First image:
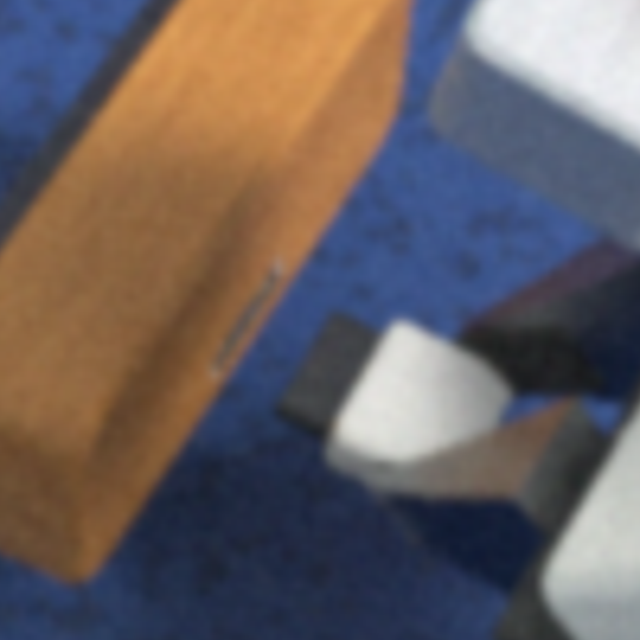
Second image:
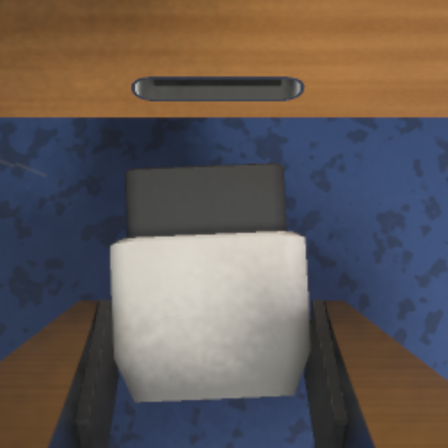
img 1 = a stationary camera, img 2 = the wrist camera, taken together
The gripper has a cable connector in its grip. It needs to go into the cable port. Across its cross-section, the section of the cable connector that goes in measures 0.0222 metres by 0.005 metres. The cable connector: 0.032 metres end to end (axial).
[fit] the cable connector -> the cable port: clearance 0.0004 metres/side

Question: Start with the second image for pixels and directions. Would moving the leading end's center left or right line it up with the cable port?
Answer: right

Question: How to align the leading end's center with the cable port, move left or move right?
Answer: right

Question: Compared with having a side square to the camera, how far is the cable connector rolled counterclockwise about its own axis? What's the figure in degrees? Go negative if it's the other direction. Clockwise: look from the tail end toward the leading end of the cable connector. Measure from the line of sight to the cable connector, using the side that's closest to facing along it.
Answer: 0

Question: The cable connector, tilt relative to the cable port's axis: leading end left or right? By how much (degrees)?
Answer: left, 3°

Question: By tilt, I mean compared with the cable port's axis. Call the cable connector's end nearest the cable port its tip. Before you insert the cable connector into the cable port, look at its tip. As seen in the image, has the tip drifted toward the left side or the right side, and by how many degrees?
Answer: The left side, 3 degrees

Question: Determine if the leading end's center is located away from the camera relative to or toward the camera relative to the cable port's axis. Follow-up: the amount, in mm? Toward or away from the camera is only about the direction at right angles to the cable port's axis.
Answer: away, 2 mm

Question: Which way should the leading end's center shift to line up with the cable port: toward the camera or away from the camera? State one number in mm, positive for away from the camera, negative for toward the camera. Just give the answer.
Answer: -2

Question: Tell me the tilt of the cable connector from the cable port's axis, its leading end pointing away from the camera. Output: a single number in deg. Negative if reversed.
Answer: -6

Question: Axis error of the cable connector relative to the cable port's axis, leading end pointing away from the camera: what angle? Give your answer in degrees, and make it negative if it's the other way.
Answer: -6
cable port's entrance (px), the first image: (247, 317)
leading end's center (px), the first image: (303, 362)
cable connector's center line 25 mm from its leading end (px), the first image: (445, 431)
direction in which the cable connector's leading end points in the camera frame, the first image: [-0.87, -0.43, 0.22]
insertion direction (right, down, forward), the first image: [-0.85, -0.40, 0.33]
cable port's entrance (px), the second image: (217, 89)
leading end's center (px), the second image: (204, 170)
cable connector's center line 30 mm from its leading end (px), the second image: (213, 387)
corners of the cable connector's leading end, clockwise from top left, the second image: (122, 168), (285, 161), (281, 172), (126, 179)
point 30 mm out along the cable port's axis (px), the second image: (218, 299)
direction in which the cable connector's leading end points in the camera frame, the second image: [-0.04, -1.00, 0.08]
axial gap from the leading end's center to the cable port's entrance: 11 mm
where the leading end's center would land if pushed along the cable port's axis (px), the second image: (204, 96)
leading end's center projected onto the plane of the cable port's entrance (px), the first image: (241, 333)

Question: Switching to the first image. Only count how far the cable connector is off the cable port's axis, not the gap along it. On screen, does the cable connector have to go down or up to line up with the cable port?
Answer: Up
